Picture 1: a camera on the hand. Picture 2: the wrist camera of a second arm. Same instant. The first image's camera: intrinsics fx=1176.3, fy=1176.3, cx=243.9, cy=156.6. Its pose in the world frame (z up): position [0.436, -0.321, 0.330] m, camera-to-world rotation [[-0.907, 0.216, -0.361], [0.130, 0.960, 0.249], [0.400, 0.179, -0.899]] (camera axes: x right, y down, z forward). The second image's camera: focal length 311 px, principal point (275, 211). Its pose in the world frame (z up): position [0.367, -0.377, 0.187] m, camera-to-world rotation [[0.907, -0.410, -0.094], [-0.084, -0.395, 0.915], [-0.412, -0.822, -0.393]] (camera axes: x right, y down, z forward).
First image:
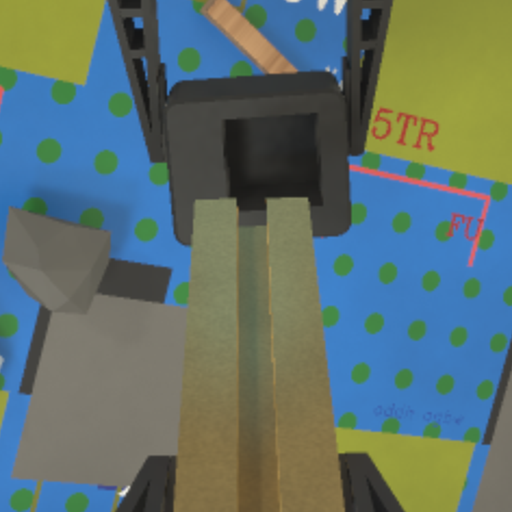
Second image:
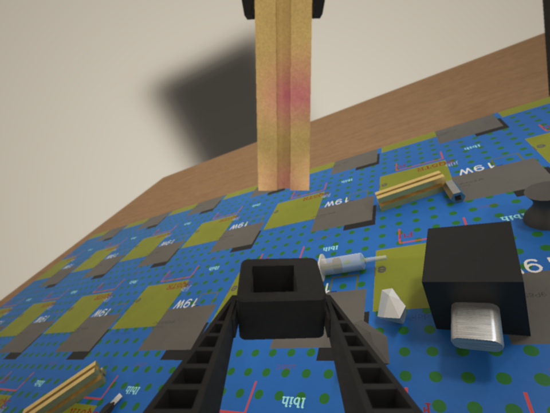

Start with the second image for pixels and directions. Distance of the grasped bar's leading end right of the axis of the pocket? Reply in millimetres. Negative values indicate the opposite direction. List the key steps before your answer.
Tip at (283, 187), pocket at (273, 278)
Gap along the axis ≈ 43.4 mm
Pushed straight in, it lands at (283, 273)
Its miss has a component of 9.9 px right
Scale that way ≈ 2.11 px/mm
Offset = 9.9 / 2.11 = 4.7 mm
So: 4.7
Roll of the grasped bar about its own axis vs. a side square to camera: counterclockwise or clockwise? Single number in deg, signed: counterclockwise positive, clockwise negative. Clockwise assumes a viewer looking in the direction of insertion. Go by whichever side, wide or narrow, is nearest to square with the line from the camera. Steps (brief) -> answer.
Across its tip, its midline runs from (260, 187) to (307, 187)
Square to the camera, that would run from (260, 187) to (307, 187)
So it's rolled about 0°
So: 0
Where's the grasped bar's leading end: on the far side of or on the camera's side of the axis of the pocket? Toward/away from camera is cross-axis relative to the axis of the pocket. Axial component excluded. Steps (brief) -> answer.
The second image: tip at (283, 187), pocket at (273, 278)
The first image: tip at (252, 247), pocket at (272, 163)
Let g be the gap along the axis, d the offset away from the second image's camera, and s the offset to the right in the second image
s ≈ 4.7 mm
In the second image it looks 37.7 mm out along the axis: 0.82 g + 0.58 d - 0.01 s = 37.7
In the first image it looks 14.9 mm out along the axis: 0.26 g + 0.97 d - 0.04 s = 14.9
Solving: g = 43.2 mm, d = 4.0 mm
So: Far side
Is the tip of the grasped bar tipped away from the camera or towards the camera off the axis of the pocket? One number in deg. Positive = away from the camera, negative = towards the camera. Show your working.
If it were straight, the grasped bar would be seen about 71° from end-on
It's seen about 82° from end-on
Its rear end leans 82 - 71 = 11° away from the camera, so its tip points towards the camera
So: -11
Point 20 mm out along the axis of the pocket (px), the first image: (274, 189)
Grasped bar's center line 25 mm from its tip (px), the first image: (254, 325)
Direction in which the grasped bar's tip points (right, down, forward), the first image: [-0.01, -0.43, 0.90]
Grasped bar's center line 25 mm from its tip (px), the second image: (283, 126)
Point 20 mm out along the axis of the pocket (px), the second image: (273, 240)
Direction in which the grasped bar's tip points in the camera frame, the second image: [0.01, 0.98, 0.21]
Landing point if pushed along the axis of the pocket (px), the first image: (251, 182)
